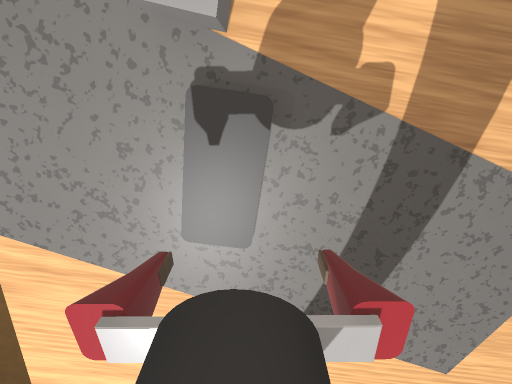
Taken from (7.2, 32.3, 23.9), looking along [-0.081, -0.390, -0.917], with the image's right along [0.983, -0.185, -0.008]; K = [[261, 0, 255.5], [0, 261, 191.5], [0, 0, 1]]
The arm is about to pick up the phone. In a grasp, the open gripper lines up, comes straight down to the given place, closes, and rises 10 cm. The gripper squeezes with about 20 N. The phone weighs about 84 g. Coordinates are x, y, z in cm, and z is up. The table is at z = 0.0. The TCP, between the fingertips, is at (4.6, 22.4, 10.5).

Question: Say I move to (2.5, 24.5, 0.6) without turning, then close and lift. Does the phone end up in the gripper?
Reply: Yes.

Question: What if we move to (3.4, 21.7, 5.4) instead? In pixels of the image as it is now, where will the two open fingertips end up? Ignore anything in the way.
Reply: (181, 227) and (291, 226)

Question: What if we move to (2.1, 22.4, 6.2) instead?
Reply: (159, 227) and (274, 226)

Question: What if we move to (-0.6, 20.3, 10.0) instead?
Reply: (113, 288) and (244, 287)

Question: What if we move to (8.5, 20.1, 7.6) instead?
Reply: (244, 251) and (365, 249)
